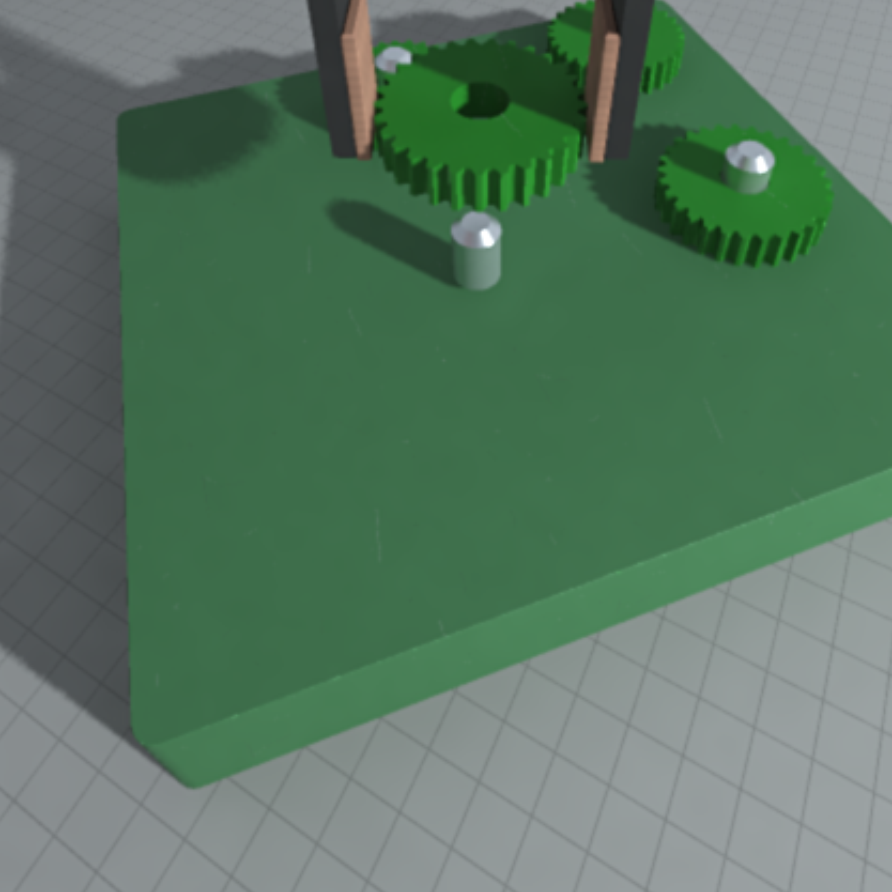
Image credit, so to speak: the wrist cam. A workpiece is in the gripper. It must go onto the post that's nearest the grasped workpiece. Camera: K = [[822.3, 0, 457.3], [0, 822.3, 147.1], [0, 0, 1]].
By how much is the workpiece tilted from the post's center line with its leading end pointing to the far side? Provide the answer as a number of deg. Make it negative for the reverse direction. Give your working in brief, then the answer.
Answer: If it were straight, the workpiece would be seen about 50° from end-on
It's seen about 48° from end-on
Its top leans 50 - 48 = 2° to the near side, so its leading end points to the far side
Answer: 2
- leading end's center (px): (480, 137)
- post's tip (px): (475, 221)
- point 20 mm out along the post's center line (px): (473, 140)
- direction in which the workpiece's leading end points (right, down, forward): [0.02, 0.74, 0.68]
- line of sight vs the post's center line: 44 degrees
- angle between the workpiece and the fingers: 0 degrees
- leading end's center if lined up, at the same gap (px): (473, 139)
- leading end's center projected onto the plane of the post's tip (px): (481, 219)
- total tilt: 2 degrees
